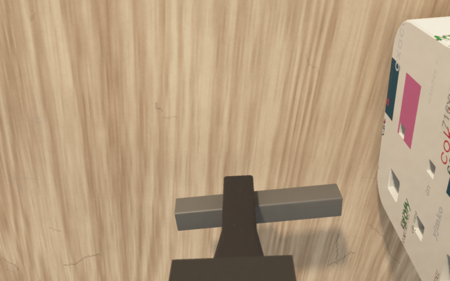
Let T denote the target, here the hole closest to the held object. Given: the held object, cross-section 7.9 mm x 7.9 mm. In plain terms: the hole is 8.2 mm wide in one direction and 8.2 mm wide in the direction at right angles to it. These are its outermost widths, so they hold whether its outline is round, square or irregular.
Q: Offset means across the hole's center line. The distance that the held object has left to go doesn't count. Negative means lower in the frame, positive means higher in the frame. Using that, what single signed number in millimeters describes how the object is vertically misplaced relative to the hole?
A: -3 mm

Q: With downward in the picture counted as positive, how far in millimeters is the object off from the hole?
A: +3 mm

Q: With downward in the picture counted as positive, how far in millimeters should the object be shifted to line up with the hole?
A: -3 mm

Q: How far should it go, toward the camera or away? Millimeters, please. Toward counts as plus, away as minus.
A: -3 mm

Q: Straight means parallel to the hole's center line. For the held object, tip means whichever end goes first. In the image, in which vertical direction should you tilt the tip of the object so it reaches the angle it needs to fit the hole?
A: Down

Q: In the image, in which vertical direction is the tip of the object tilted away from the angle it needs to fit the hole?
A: Up

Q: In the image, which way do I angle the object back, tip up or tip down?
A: Tip down
